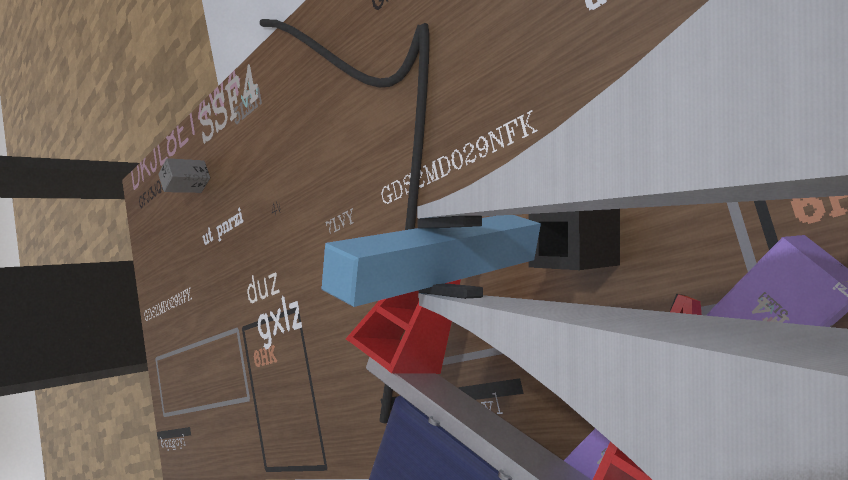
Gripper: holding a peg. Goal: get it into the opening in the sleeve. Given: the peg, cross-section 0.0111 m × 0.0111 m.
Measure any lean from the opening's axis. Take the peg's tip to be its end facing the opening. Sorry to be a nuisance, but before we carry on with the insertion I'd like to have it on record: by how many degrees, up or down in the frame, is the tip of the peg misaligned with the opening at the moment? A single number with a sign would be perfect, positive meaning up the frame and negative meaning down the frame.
+5°
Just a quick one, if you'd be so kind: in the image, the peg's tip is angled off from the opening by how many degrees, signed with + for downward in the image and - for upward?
-5°
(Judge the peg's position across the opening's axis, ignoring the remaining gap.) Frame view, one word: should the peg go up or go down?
down
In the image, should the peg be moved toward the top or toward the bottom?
Bottom
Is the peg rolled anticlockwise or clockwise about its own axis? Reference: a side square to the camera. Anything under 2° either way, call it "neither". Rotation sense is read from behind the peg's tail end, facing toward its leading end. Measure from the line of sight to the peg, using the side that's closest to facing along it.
Clockwise
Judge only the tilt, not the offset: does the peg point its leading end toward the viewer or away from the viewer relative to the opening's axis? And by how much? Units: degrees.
Away, 1°
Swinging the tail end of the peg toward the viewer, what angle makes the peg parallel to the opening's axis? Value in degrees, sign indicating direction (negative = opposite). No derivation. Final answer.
-1
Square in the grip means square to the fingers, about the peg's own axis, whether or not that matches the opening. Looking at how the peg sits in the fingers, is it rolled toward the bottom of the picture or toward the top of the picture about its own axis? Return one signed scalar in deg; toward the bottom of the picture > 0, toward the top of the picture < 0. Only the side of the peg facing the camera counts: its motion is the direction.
17
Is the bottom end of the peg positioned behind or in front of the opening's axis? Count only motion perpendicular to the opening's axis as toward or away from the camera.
In front
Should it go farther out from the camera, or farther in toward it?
Farther out from the camera, 7 mm.
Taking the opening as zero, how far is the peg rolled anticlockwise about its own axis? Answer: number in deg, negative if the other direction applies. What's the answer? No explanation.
-16
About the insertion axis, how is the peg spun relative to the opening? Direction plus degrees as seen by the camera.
CW 16°
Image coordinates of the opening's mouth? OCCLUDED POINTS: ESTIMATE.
(552, 239)
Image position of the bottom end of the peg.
(522, 236)
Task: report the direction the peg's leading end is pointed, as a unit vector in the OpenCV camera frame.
[0.69, -0.12, 0.71]
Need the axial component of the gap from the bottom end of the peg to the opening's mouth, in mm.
26 mm
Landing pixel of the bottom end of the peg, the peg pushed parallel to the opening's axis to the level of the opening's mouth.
(571, 234)
